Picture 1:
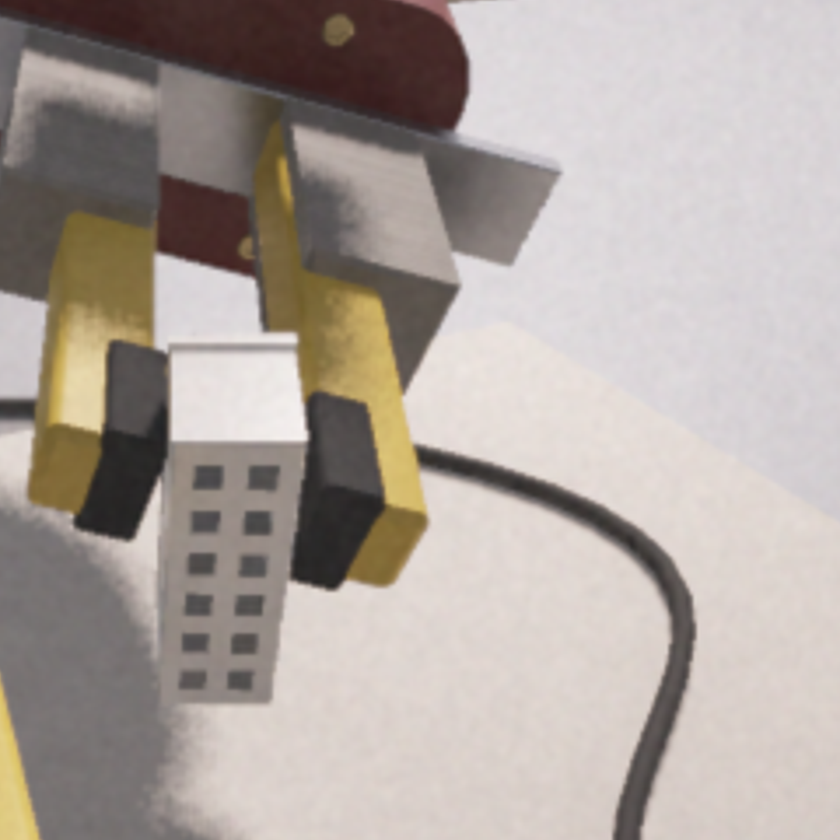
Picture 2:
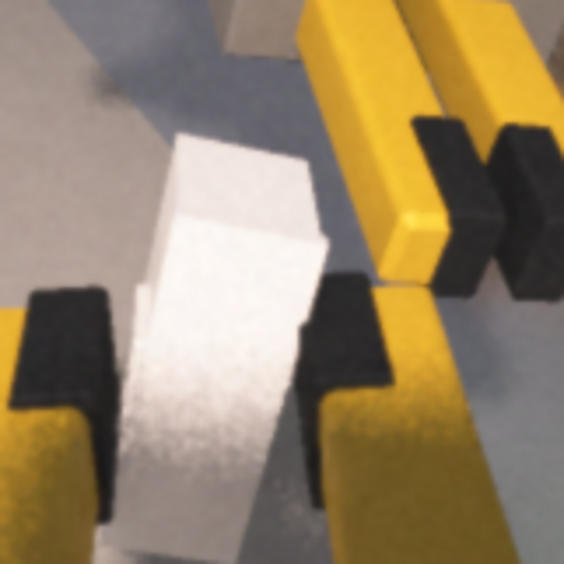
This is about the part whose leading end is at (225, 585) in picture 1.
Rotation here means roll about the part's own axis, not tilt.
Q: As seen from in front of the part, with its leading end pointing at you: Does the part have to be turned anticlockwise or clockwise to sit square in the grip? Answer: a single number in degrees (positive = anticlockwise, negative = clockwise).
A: -15.9
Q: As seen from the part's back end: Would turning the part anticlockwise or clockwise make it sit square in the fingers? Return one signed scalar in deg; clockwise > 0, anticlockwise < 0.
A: -15.9
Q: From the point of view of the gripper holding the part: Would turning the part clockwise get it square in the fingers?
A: No
